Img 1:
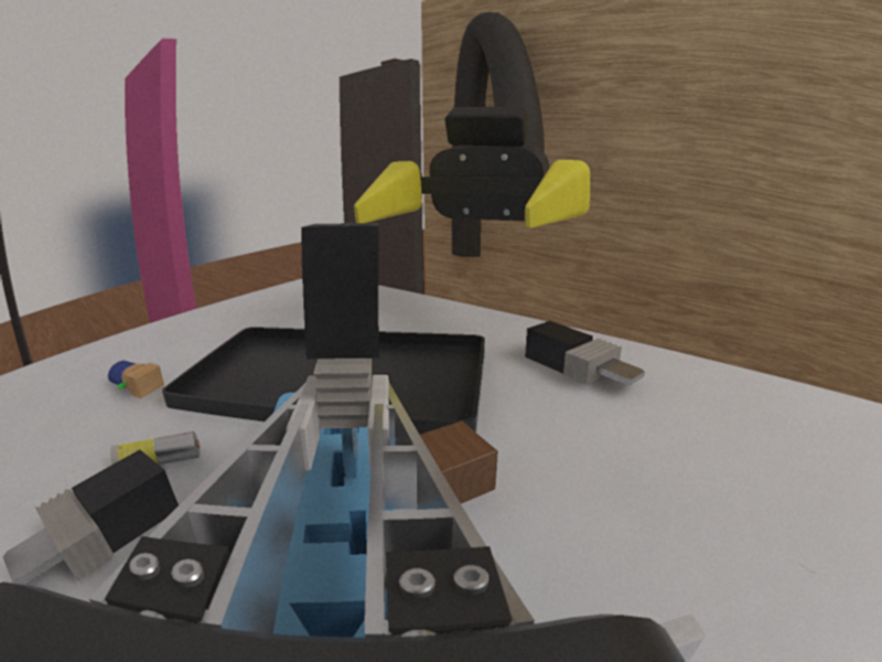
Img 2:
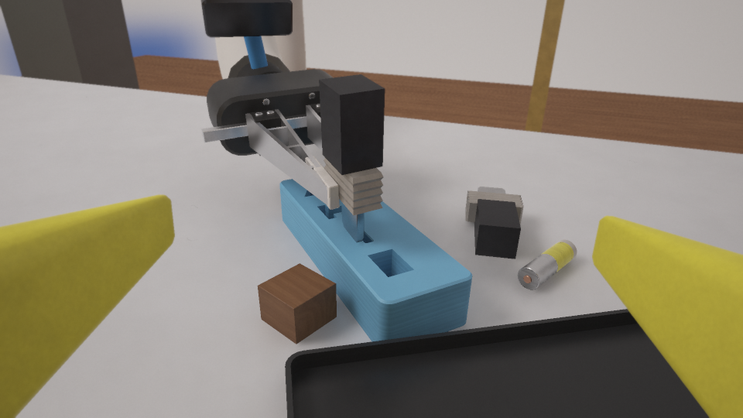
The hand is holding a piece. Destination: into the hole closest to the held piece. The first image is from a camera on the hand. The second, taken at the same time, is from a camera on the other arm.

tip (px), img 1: [352, 464]
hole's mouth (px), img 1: [338, 467]
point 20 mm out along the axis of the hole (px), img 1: [331, 423]
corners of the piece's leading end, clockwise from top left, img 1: [348, 452], [357, 452], [356, 478], [345, 478]
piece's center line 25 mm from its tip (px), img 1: [348, 405]
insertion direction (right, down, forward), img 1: [0.01, 0.93, 0.35]
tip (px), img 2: [352, 233]
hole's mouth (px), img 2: [361, 233]
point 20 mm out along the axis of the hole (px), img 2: [361, 202]
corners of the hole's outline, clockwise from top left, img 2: [349, 226], [356, 224], [373, 240], [365, 242]
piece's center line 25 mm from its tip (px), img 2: [352, 196]
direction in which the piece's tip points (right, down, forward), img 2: [-0.01, 0.85, 0.53]
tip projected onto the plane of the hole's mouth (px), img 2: [352, 235]
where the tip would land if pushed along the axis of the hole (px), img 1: [352, 467]
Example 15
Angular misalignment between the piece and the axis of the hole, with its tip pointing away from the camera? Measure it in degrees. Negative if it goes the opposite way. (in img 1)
-5
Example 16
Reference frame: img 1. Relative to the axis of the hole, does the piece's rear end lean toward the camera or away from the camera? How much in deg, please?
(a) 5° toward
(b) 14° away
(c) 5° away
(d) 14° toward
c
